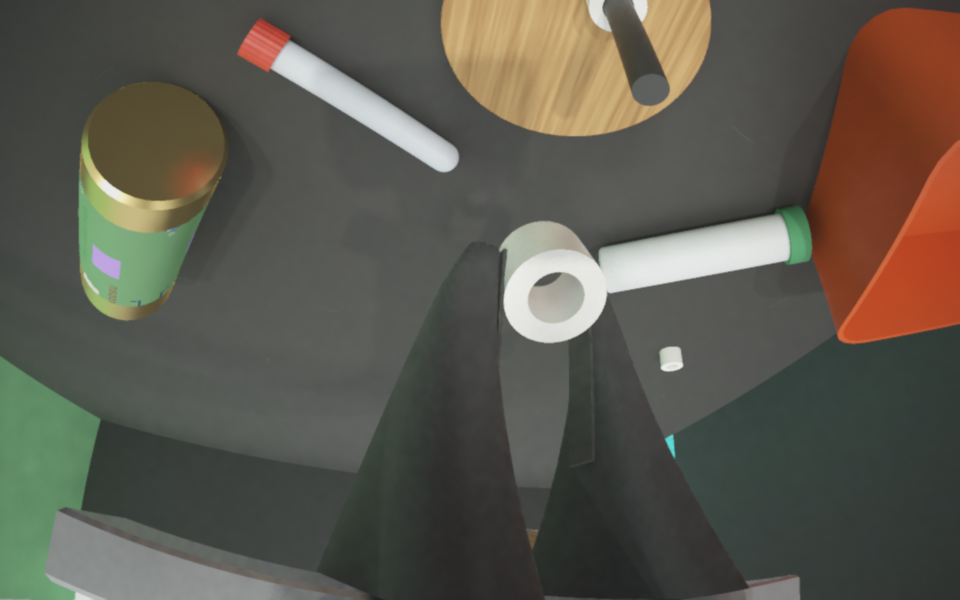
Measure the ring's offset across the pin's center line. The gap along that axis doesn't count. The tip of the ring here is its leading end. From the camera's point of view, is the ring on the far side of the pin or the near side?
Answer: The far side
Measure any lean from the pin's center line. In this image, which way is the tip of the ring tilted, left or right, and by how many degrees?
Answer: Left, 15.9 degrees
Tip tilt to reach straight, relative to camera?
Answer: 28.0° toward the camera.
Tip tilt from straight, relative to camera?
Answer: 28.0° away from the camera.
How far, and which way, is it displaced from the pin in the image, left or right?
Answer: 23.7 mm left
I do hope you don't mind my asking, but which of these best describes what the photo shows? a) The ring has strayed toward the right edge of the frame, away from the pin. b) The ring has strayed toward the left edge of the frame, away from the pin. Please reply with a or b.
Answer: b
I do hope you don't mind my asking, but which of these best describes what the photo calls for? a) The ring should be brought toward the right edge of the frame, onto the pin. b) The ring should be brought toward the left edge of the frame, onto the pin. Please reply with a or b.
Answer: a
